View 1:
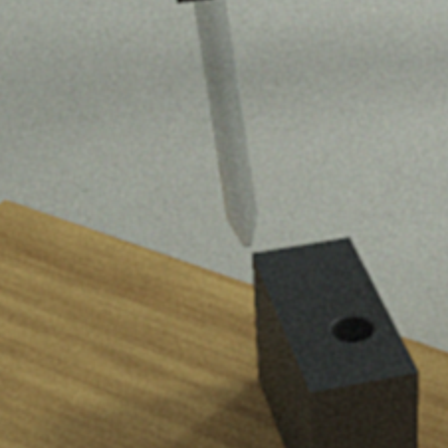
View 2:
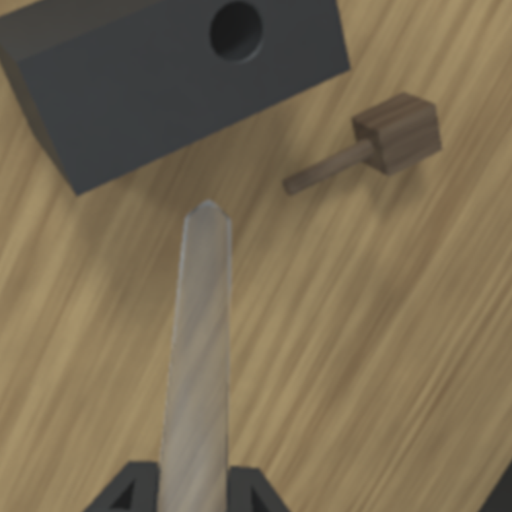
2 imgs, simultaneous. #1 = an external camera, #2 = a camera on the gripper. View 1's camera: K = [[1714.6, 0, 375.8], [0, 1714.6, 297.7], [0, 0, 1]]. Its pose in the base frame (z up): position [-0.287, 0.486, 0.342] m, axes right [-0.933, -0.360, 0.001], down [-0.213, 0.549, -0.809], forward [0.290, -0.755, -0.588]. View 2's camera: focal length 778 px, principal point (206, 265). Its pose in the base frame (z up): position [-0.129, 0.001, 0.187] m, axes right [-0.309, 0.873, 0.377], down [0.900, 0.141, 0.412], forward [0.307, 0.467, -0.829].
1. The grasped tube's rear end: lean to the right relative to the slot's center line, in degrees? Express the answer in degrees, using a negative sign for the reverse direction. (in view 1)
-6

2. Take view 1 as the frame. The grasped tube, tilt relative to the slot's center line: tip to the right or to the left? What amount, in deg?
Right, 6 degrees

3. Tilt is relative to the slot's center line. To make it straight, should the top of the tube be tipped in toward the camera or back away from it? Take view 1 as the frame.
It should be tipped 25 degrees in toward the camera.

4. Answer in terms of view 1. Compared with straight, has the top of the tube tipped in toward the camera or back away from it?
It has tipped 25 degrees back away from the camera.

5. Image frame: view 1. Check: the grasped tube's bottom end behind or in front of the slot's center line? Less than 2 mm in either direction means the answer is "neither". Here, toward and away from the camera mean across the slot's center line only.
Behind

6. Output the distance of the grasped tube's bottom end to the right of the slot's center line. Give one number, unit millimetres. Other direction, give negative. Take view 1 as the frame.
-32.5
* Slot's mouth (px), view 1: (352, 328)
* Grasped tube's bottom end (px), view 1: (247, 246)
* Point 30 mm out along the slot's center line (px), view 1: (351, 250)
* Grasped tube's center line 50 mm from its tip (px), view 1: (223, 88)
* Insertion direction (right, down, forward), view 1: [0.00, 0.81, 0.59]
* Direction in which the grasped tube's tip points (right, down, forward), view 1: [0.13, 0.97, 0.20]
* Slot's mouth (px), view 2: (237, 32)
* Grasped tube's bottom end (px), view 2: (208, 204)
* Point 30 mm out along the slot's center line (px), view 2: (298, 56)
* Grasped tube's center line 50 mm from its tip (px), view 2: (200, 349)
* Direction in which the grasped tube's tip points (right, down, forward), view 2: [0.03, -0.57, 0.82]
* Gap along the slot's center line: 20.2 mm
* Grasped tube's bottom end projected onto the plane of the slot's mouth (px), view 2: (177, 176)
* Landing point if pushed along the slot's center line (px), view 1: (249, 297)

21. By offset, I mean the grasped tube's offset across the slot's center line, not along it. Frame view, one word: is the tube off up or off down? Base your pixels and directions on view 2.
down
